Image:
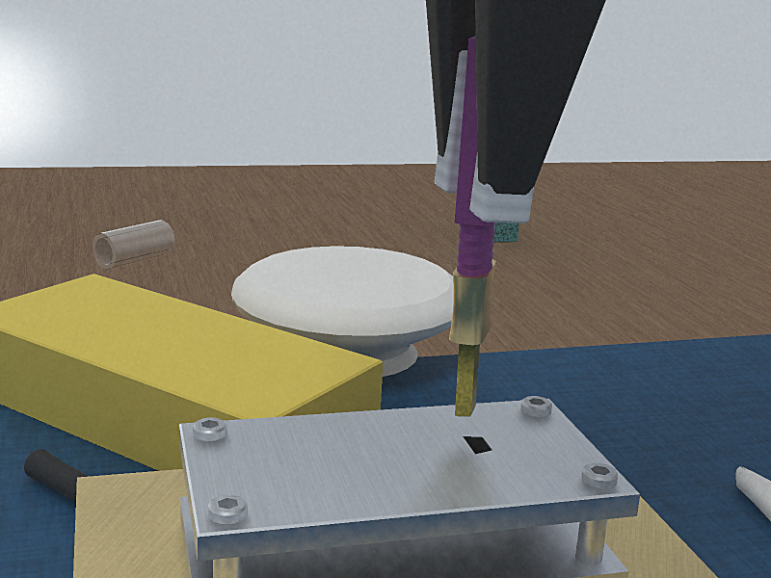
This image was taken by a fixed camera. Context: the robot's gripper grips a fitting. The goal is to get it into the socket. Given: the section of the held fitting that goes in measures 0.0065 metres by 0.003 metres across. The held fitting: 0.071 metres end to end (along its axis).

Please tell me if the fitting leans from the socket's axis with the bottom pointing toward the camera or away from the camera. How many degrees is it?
0 degrees
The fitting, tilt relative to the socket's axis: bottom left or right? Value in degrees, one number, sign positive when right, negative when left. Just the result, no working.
1
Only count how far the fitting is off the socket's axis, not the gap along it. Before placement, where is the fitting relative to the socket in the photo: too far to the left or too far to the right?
It's too far to the left.
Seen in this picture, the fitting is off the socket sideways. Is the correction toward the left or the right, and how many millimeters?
Toward the right, 3.0 mm
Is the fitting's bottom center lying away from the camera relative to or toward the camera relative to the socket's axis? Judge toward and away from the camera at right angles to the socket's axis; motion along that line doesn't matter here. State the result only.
away
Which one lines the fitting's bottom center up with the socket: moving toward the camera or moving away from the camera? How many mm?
toward, 3.0 mm
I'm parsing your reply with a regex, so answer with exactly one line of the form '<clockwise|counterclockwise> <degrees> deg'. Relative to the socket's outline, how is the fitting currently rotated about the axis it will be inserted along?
clockwise 31 deg
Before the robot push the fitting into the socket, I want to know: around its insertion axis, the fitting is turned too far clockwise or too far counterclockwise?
Too far clockwise
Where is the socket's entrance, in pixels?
(478, 444)
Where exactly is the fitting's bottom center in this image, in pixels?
(465, 410)
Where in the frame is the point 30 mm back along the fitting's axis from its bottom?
(474, 264)
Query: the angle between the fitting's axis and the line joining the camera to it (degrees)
64 degrees
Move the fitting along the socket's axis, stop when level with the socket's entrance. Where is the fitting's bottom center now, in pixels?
(463, 436)
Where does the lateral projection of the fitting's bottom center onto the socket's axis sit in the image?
(480, 418)
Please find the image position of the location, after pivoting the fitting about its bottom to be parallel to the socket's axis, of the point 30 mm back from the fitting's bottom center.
(478, 264)
